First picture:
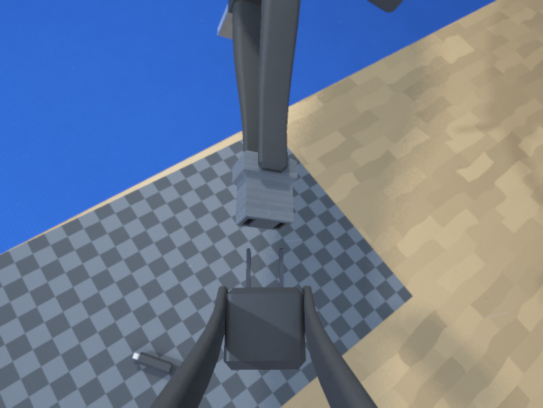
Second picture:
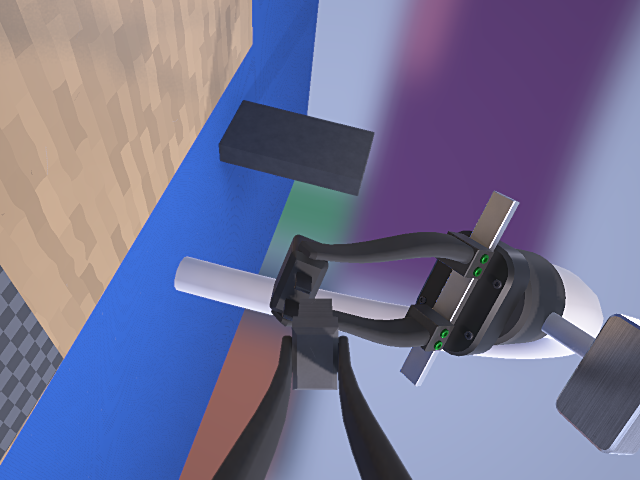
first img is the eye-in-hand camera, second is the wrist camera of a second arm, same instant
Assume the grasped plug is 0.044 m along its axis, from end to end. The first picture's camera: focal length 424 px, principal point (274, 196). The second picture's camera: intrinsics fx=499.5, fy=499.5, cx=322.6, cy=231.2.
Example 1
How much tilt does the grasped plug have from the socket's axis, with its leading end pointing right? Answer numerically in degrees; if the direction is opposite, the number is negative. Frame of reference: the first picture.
0

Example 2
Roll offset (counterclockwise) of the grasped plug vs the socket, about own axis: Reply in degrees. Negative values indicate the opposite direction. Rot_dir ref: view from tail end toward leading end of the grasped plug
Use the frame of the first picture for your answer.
+22

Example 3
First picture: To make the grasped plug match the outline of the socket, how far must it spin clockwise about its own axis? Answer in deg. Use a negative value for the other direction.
+22

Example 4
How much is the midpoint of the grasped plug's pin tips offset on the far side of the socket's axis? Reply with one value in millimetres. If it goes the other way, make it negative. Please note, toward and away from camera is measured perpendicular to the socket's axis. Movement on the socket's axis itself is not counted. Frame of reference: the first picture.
+8

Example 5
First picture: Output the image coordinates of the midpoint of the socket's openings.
(264, 224)

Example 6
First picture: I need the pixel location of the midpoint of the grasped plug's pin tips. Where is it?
(265, 250)

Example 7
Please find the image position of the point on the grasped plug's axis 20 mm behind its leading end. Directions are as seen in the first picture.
(265, 301)

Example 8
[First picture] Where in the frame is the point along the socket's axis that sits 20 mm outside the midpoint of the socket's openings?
(264, 276)

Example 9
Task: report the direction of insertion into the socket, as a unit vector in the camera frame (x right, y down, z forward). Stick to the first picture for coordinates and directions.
[-0.01, -0.93, 0.37]

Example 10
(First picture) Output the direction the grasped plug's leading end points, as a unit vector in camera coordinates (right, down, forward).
[-0.01, -0.93, 0.37]

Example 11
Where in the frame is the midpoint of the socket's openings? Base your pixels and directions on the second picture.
(315, 322)

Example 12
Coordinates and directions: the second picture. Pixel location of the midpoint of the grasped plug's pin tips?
(296, 304)

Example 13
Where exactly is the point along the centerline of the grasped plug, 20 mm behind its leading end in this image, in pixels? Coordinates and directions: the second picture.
(298, 284)

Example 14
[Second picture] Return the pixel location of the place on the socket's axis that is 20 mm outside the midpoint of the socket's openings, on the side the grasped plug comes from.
(316, 299)

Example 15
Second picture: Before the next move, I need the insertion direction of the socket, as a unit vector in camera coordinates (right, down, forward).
[0.01, 0.28, -0.96]

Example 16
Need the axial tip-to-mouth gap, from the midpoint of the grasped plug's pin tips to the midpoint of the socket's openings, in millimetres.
8

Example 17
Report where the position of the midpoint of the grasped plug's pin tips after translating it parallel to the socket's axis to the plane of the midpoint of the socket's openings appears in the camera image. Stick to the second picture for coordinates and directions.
(295, 314)

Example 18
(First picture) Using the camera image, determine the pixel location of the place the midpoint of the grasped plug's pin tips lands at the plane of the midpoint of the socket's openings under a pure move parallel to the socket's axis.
(265, 230)

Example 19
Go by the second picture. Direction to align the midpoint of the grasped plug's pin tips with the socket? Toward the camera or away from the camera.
away

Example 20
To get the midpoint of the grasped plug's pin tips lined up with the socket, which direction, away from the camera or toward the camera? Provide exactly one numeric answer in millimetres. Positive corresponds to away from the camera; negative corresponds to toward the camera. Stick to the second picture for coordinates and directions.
+3
